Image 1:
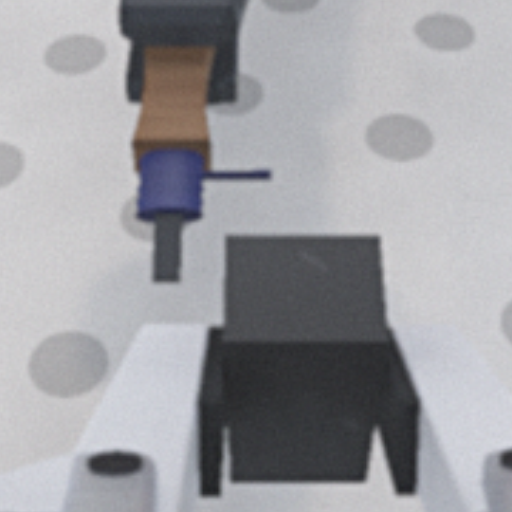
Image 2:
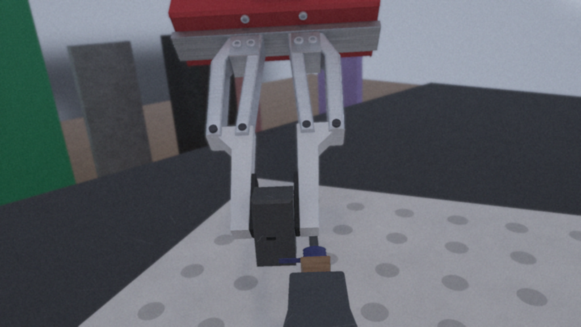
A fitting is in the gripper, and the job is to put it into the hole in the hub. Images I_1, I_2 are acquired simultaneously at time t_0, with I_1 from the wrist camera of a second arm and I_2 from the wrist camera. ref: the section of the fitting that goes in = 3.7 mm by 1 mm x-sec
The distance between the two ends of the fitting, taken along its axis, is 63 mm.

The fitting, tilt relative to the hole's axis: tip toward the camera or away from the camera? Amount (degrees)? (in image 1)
1° away
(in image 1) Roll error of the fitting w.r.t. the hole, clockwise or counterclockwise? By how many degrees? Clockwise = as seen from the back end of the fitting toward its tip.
Can't tell exactly from this view: probably between 24° clockwise and 8° counterclockwise. A closer look or another angle would help.
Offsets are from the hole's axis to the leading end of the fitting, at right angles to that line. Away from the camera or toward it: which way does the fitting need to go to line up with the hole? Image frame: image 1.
away
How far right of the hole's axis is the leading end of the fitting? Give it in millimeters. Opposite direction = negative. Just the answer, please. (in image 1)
-18
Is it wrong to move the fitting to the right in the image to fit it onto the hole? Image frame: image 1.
No
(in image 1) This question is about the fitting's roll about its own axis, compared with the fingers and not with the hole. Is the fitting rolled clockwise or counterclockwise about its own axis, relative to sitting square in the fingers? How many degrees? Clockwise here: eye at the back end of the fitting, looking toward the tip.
Unclear from this view: somewhere between 8° clockwise and 23° counterclockwise. I'd look again from closer, or from another side.
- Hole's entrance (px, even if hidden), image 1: (309, 318)
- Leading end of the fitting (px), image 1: (166, 280)
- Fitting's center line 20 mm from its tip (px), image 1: (171, 164)
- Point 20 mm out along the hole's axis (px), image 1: (305, 200)
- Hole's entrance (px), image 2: (271, 238)
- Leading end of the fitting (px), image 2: (313, 237)
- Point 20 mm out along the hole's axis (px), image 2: (267, 265)
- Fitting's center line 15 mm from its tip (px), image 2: (314, 255)
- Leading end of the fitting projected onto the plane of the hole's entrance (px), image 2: (313, 232)
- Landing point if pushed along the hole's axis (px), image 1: (164, 306)
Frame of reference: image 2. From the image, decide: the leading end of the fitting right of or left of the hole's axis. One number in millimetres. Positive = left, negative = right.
-18
